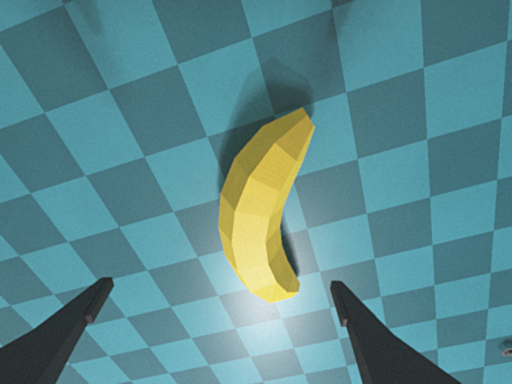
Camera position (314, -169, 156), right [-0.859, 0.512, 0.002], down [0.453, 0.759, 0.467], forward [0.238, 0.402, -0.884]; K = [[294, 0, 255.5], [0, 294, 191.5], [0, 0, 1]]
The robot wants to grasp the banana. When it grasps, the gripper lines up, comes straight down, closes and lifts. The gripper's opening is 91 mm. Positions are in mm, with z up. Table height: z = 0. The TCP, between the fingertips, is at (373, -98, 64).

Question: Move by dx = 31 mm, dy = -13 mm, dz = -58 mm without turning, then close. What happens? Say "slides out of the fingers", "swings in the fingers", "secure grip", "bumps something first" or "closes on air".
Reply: bumps something first
